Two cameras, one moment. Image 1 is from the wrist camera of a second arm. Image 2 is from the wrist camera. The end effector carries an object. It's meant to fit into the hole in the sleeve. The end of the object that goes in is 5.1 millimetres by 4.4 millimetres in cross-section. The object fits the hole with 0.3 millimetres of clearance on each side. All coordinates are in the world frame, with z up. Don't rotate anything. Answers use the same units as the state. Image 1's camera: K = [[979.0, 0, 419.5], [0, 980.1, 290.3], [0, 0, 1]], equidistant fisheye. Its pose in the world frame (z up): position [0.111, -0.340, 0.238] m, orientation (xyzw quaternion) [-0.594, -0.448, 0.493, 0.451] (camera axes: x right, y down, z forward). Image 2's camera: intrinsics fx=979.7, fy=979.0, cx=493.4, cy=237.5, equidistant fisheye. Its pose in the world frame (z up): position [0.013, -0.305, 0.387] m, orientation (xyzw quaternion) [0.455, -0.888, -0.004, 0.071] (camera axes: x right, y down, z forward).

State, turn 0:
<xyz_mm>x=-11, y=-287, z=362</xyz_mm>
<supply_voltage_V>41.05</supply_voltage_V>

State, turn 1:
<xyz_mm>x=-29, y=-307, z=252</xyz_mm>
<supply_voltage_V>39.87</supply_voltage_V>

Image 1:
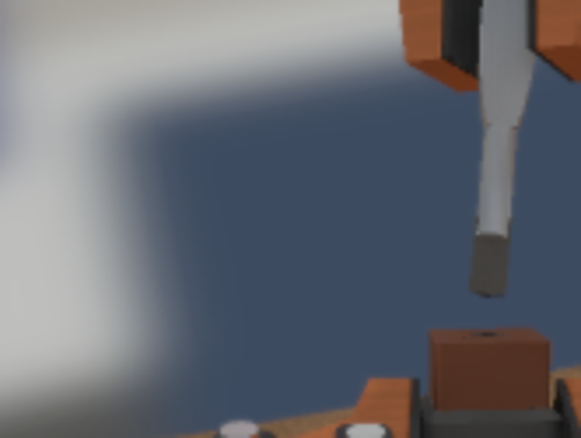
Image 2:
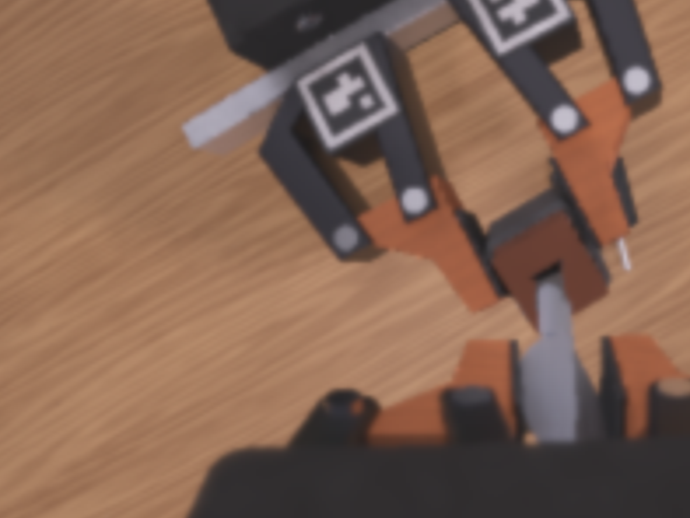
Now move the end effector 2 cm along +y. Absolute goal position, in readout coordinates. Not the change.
x=-29, y=-287, z=252
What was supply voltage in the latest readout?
39.87 V
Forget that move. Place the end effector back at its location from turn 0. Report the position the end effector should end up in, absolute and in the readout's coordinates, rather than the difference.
x=-11, y=-287, z=362
